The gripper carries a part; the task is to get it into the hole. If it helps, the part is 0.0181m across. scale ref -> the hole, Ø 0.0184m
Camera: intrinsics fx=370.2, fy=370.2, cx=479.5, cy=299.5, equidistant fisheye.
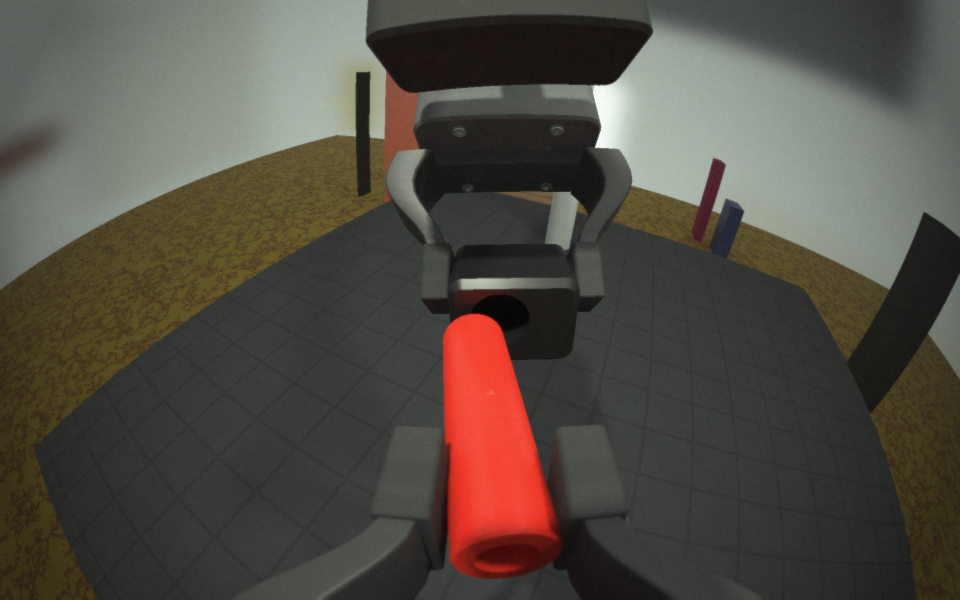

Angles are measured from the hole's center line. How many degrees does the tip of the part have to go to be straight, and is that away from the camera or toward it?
7.2°, toward the camera
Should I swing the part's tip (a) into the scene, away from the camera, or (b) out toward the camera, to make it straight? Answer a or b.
b
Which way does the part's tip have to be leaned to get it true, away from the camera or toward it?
Toward
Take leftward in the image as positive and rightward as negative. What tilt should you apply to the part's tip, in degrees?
-7.2°
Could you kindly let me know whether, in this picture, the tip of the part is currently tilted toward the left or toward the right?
The tip is tilted toward the left.
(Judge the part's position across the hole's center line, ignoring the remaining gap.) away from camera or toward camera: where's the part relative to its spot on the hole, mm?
away from camera, 5 mm
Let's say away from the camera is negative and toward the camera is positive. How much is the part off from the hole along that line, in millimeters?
-5 mm
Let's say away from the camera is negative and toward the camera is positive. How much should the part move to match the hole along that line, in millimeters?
+5 mm
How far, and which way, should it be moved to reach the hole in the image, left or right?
8 mm right
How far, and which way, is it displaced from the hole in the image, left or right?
8 mm left
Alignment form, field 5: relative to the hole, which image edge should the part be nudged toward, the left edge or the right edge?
Right edge
